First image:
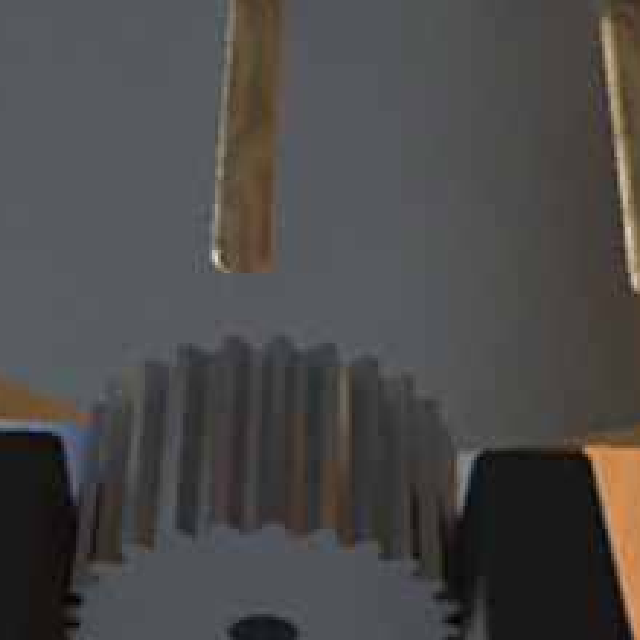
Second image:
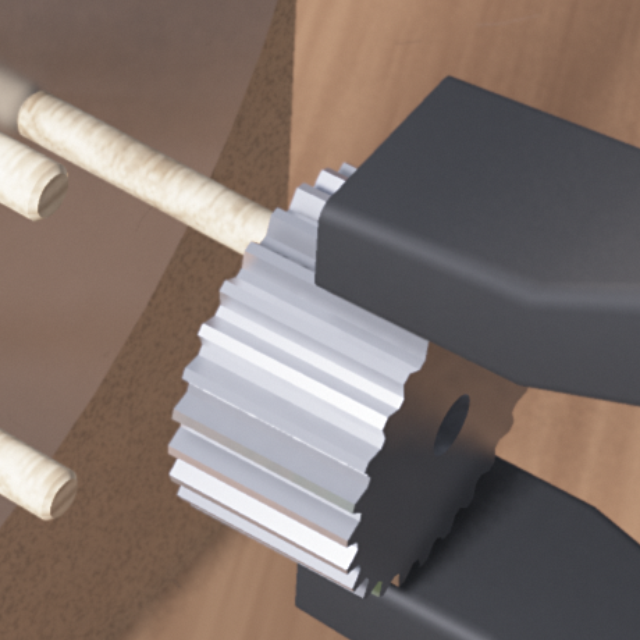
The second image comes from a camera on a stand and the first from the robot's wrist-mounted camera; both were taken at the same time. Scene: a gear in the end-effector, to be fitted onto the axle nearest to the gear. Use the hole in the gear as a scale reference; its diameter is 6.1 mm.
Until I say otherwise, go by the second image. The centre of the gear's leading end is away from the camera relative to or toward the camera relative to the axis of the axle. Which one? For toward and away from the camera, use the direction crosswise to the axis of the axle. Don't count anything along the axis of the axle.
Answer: Away
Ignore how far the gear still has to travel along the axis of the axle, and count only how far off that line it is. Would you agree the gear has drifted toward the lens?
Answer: No
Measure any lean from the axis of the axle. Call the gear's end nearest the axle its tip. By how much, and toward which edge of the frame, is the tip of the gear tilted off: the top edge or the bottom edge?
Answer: 2° toward the bottom edge
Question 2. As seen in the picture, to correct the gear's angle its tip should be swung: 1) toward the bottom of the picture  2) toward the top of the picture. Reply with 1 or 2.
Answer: 2
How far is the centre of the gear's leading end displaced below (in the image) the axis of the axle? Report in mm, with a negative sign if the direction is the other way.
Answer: 1.4
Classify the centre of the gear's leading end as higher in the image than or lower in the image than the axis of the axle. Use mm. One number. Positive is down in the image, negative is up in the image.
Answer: 1.4
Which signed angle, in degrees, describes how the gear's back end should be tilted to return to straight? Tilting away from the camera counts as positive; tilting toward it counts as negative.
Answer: -2°
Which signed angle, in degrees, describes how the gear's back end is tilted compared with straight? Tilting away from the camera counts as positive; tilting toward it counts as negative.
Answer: +2°
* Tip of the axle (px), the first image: (240, 259)
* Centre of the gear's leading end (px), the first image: (269, 457)
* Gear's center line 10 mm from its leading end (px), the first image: (266, 549)
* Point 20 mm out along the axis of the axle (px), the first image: (230, 421)
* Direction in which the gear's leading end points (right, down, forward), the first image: [0.01, -0.84, 0.54]
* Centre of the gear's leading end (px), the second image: (277, 336)
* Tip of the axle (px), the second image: (53, 195)
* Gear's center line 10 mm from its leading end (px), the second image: (371, 383)
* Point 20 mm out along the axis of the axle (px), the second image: (227, 291)
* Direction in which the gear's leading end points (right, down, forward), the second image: [-0.84, -0.42, 0.34]
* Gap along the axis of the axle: 24.7 mm
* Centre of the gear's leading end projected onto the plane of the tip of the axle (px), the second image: (62, 218)
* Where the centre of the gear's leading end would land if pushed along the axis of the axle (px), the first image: (279, 253)
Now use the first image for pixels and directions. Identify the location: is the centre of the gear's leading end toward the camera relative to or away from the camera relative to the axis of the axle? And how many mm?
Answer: Toward, 1.4 mm
